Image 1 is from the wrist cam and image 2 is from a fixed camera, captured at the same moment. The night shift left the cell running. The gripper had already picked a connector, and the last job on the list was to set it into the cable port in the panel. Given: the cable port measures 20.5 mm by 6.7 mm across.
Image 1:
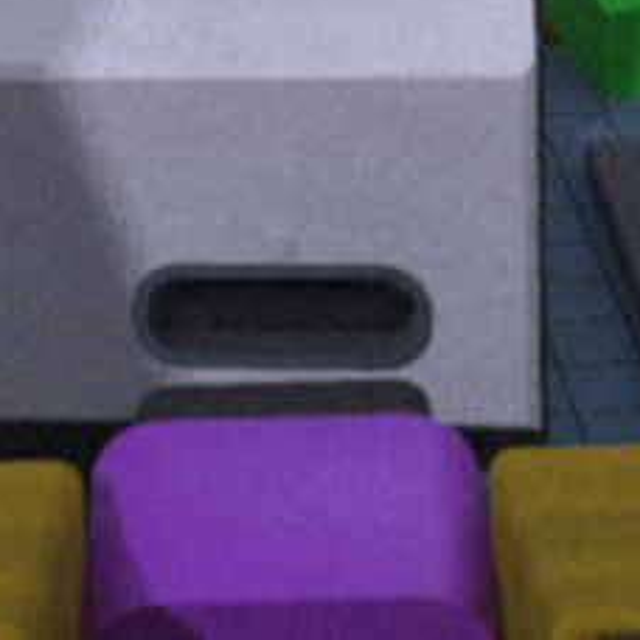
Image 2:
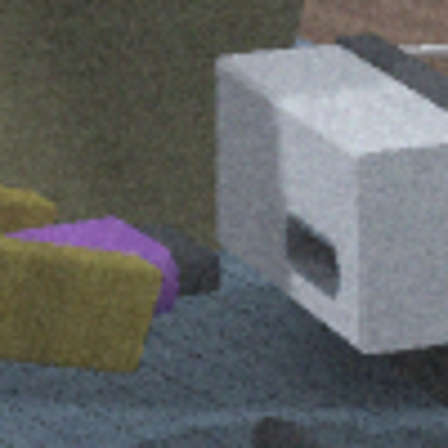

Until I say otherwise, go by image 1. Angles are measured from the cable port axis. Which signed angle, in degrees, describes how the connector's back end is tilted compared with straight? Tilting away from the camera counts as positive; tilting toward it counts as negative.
-2°

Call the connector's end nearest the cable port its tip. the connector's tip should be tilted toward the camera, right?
yes

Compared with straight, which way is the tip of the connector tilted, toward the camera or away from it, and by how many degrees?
Away from the camera, 2°

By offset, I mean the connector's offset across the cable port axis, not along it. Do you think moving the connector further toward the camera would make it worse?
Yes

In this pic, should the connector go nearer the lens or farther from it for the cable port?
Farther

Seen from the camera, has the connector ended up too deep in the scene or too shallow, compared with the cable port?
Too shallow

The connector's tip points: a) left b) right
a

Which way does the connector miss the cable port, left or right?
right

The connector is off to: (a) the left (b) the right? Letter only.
b
